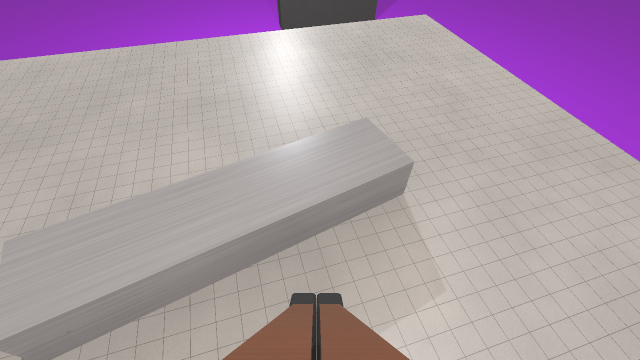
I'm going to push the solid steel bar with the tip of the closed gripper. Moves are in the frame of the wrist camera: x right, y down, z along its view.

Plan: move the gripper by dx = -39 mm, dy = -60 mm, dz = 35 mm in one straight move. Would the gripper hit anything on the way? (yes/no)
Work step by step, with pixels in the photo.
Path of the gripper's tip: [316, 307] to [240, 160]
Height above the table: 9 mm to 23 mm
After 27 mm, a finger hits the solid steel bar at [265, 237].
Answer: yes
